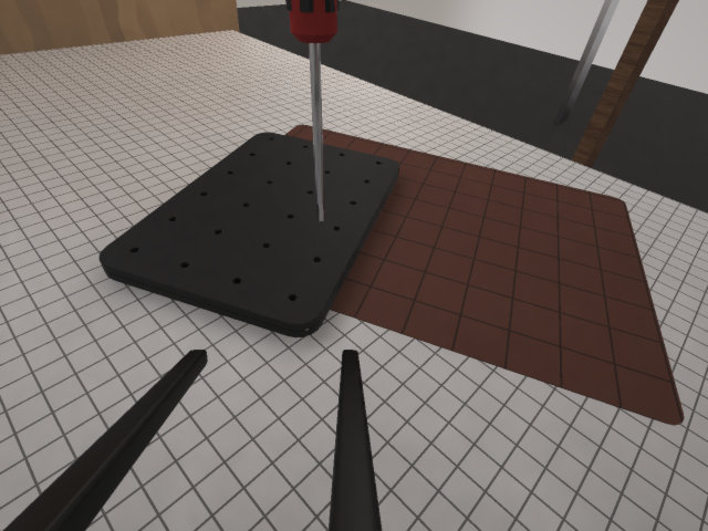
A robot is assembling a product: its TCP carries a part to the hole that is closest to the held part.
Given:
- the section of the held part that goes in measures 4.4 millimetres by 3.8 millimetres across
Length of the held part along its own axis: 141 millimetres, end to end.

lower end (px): (321, 219)
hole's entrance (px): (317, 259)
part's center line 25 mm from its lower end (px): (319, 174)
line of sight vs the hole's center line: 49 degrees
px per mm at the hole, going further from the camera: 1.2
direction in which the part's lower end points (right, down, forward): [-0.02, 0.79, 0.62]
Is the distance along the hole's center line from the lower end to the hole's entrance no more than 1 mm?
no
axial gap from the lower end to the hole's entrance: 26.4 mm
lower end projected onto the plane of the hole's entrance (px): (320, 258)
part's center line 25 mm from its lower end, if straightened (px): (321, 176)
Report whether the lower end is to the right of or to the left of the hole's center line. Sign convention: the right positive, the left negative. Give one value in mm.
1.8
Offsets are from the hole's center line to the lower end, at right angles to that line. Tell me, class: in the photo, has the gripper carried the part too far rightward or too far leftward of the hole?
It has carried it too far rightward.
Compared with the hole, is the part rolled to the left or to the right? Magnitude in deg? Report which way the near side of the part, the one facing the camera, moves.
Unclear from this view: probably between 43 degrees left and 8 degrees right. I'd look again from closer, or from another side.
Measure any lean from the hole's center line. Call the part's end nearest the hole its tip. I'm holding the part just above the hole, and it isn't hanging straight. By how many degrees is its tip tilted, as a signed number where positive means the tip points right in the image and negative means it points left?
3°
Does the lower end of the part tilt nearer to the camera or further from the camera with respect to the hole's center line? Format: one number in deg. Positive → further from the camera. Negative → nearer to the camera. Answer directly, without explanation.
-4
